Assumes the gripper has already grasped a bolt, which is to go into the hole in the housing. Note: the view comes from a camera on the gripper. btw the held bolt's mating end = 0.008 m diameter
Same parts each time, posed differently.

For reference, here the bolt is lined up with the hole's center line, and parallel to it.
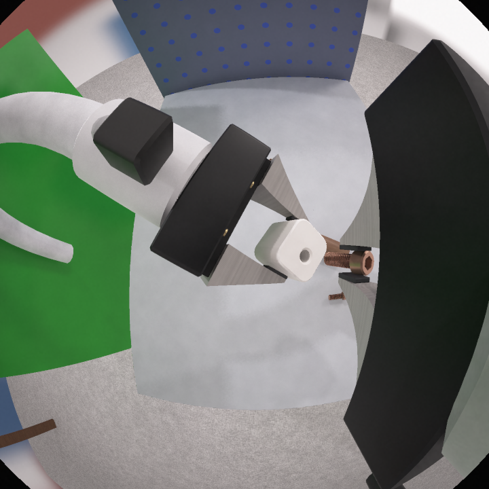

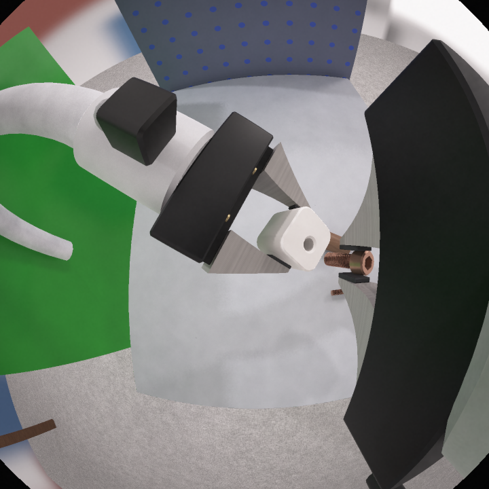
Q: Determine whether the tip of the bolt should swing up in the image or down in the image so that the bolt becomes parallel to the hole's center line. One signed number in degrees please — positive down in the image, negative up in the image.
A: 0
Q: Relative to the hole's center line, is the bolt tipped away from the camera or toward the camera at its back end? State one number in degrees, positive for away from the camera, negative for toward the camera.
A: 0
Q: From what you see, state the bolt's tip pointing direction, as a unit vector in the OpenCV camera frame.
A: [-0.35, -0.01, 0.94]

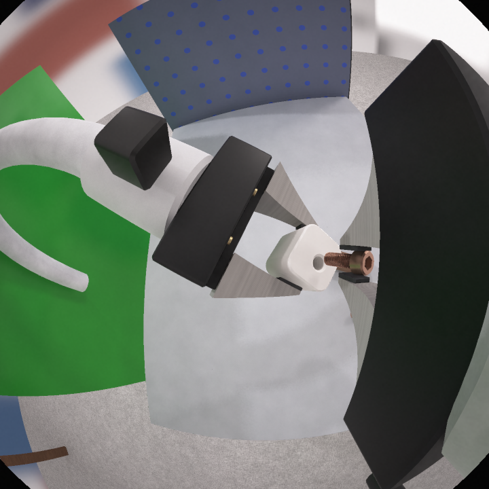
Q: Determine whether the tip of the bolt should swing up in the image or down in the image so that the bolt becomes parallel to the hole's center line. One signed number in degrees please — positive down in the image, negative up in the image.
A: 10
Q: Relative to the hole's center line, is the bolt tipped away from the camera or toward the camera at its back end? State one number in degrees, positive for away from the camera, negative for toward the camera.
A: 5
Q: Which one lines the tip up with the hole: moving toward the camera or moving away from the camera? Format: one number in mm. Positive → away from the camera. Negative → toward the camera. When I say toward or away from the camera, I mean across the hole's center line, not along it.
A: -0.2
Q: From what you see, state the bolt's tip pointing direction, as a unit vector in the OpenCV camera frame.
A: [-0.36, -0.01, 0.93]

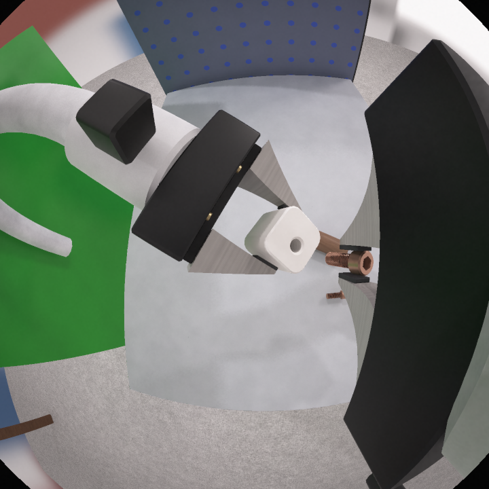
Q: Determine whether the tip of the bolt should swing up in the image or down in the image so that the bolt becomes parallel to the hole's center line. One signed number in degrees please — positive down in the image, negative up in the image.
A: 1
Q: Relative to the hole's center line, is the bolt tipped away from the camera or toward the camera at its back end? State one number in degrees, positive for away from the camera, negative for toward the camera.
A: -4
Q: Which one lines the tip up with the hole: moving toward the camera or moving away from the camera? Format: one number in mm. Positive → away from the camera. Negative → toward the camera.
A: -12.3
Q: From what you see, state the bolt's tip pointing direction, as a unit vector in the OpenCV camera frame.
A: [-0.27, -0.02, 0.96]

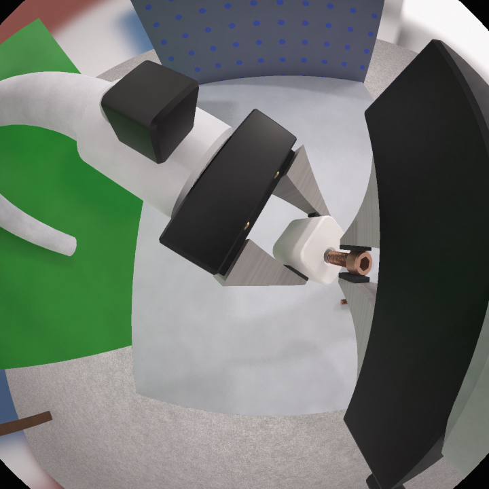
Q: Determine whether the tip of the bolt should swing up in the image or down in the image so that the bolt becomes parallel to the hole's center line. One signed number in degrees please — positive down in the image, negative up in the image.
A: 2
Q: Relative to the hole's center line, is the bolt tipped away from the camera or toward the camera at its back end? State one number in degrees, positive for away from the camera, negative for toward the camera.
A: -10
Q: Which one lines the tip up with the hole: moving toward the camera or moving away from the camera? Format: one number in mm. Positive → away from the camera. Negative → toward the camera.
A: 2.2
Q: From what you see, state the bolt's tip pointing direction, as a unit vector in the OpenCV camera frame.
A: [-0.15, -0.04, 0.99]

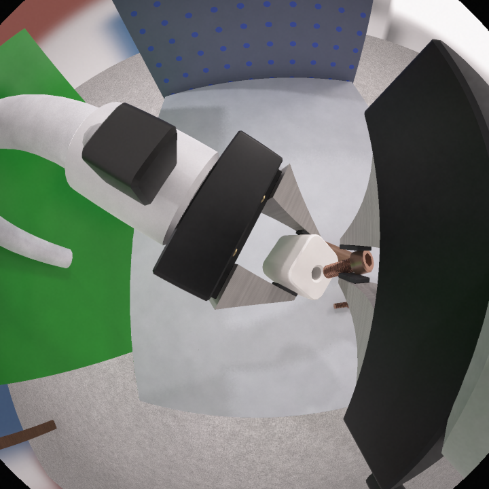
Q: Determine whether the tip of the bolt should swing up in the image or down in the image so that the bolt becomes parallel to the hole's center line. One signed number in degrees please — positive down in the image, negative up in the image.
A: -19
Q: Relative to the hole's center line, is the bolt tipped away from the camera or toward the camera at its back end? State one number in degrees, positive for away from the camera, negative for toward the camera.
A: 0
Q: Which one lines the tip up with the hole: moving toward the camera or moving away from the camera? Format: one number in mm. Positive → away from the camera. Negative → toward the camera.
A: 3.8
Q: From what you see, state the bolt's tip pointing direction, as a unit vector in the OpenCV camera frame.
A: [-0.41, 0.30, 0.86]

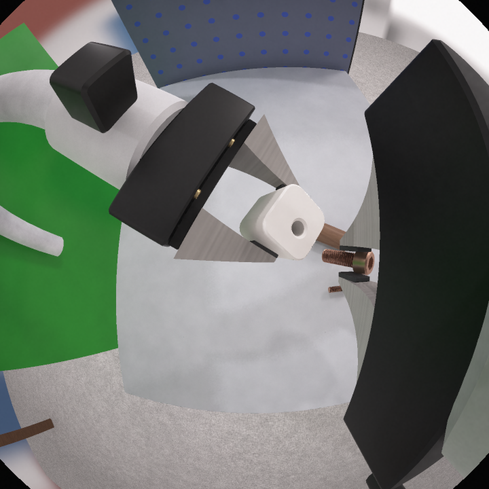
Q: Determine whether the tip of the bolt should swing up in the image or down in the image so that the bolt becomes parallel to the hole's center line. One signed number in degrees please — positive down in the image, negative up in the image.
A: 4
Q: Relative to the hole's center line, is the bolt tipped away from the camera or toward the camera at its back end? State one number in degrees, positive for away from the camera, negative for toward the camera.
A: 11
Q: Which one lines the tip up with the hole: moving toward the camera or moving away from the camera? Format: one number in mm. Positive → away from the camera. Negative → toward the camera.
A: -16.0
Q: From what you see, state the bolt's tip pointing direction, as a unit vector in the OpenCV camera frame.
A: [-0.52, -0.09, 0.85]

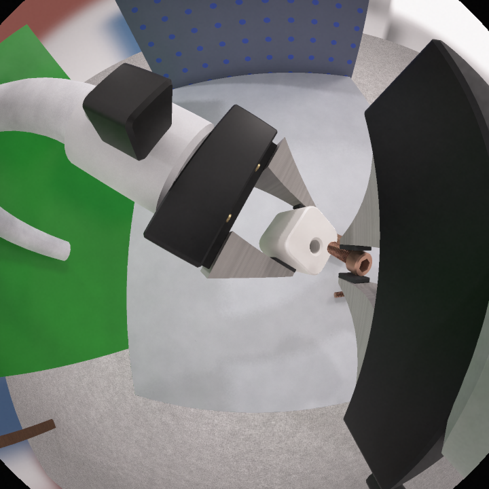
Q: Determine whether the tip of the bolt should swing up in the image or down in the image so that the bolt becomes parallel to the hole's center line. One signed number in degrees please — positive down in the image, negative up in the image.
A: 16
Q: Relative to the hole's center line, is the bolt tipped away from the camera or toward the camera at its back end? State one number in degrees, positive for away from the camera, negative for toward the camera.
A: -9
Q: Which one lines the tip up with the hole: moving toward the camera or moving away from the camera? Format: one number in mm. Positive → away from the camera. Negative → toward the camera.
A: -4.4
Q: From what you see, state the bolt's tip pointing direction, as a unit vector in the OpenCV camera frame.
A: [-0.18, -0.28, 0.94]
